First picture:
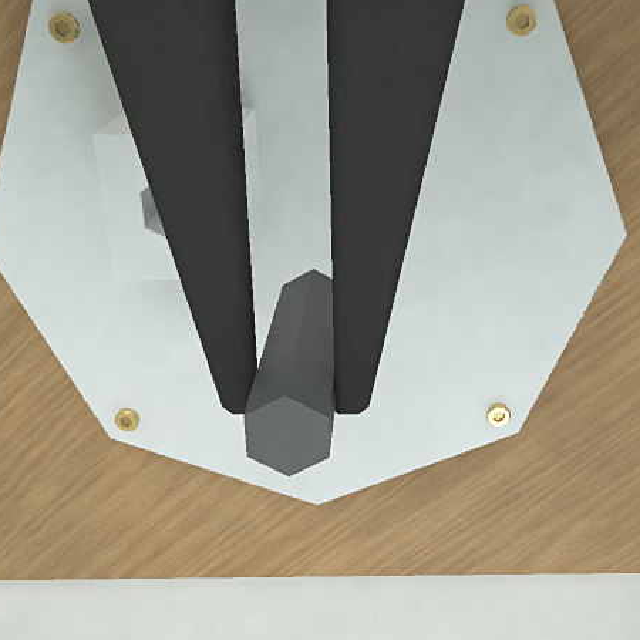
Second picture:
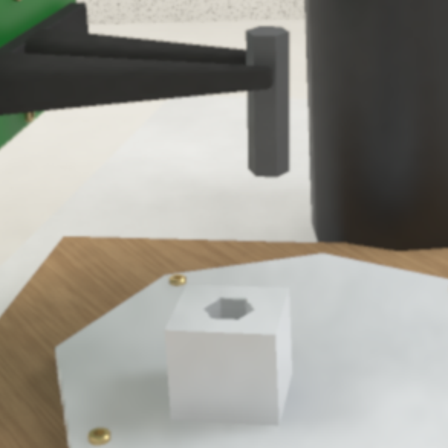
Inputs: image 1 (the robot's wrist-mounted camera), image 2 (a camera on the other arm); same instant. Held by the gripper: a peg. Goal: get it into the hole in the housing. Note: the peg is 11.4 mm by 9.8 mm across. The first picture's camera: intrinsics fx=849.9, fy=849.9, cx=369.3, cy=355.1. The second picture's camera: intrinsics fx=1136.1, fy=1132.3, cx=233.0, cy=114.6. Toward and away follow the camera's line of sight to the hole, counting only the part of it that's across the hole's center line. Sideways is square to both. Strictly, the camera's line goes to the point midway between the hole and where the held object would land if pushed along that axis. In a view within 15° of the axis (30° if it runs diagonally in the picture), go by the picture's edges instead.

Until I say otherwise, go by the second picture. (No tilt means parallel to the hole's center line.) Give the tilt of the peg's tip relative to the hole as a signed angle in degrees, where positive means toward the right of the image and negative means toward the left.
-1.5°
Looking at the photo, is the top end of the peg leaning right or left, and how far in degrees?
Right, 1.5°
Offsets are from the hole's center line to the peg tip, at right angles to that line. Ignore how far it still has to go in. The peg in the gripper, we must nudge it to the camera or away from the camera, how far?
To the camera, 25.3 mm.
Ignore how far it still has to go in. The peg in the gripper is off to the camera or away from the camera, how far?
Away from the camera, 25.3 mm.
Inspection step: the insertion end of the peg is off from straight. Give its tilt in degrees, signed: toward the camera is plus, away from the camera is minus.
-1.8°
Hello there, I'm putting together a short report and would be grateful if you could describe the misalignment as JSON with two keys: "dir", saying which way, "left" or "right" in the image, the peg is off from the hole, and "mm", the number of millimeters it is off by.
{"dir": "right", "mm": 12.1}
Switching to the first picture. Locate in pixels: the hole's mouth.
(173, 209)
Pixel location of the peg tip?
(314, 302)
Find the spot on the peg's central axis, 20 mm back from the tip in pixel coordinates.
(302, 362)
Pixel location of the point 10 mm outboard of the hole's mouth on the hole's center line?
(161, 225)
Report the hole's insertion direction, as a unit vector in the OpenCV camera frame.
[0.00, -0.44, 0.90]
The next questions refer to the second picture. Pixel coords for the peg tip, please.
(268, 170)
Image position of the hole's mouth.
(228, 308)
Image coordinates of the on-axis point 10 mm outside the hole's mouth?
(226, 272)
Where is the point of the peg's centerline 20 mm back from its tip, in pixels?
(268, 99)
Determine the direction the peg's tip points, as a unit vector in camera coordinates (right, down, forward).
[0.02, 0.95, 0.32]
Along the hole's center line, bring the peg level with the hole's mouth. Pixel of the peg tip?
(272, 264)
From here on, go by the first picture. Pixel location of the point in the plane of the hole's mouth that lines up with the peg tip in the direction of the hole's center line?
(323, 246)
